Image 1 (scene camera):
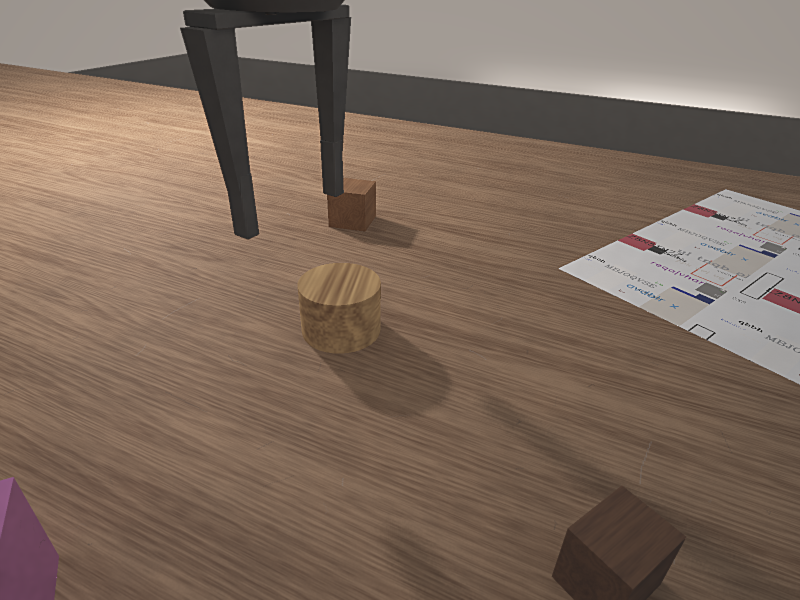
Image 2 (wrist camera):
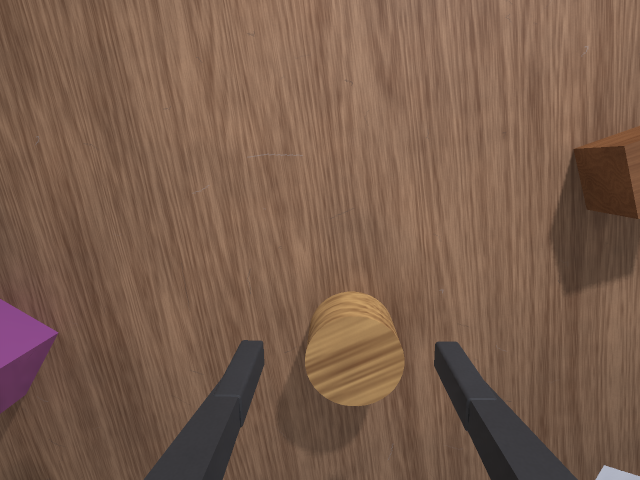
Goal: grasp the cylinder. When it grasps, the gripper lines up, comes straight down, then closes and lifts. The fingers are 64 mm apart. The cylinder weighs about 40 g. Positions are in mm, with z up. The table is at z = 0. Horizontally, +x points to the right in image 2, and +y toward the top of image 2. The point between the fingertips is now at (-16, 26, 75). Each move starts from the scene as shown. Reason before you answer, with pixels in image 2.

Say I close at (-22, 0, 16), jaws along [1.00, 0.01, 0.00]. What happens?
Open fingertips: (275, 342) and (391, 343)
Their height above the table: 16 mm
Way in: a finger hits the cylinder at (398, 369).
Answer: A finger hits the cylinder on the way in.

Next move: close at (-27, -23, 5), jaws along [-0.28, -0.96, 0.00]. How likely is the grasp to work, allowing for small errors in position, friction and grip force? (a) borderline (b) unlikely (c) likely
Open fingertips: (309, 413) and (340, 321)
Their height above the table: 5 mm
Way in: a finger hits the cylinder at (349, 347).
Answer: b

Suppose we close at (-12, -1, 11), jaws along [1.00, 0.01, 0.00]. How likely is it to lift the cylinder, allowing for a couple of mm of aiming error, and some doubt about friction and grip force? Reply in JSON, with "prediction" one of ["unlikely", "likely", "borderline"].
Open fingertips: (294, 339) and (408, 339)
Their height above the table: 11 mm
Way in: clear.
The fingers overlap it by 24 mm from their tips.
Width at the pads: 48 mm
Once gripped, the pads press on it head-on.
Weight: about 40 g
Center of mass: (352, 345), 0 mm horizontally from the middle of where it's gripped
The pads can hold that.
Answer: {"prediction": "likely"}

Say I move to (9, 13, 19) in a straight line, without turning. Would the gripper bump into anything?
Path of the gripper's tip: (348, 353) to (390, 324)
Height above the table: 75 mm to 19 mm
After 46 mm, a finger hits the cylinder at (316, 332).
Answer: Yes

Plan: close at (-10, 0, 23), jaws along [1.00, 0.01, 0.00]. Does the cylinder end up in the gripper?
Open fingertips: (294, 348) and (415, 349)
Their height above the table: 23 mm
Way in: clear.
The fingers overlap it by 11 mm from their tips.
Width at the pads: 49 mm
Once gripped, the pads press on it head-on.
Weight: about 40 g
Center of mass: (352, 345), 1 mm horizontally from the middle of where it's gripped
The pads can hold that.
Answer: Yes

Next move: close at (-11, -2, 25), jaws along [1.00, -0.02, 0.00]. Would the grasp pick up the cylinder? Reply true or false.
Open fingertips: (293, 351) and (415, 357)
Their height above the table: 25 mm
Way in: clear.
The fingers overlap it by 9 mm from their tips.
Width at the pads: 49 mm
Once gripped, the pads press on it head-on.
Weight: about 40 g
Center of mass: (352, 345), 1 mm horizontally from the middle of where it's gripped
The pads can hold that.
Answer: true

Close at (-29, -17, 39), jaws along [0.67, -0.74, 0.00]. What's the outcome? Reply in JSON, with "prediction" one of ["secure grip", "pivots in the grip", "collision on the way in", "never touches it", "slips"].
Open fingertips: (274, 352) and (359, 438)
Their height above the table: 39 mm
Way in: clear.
Between the pads: nothing. They close 5 mm short of it.
Answer: {"prediction": "never touches it"}
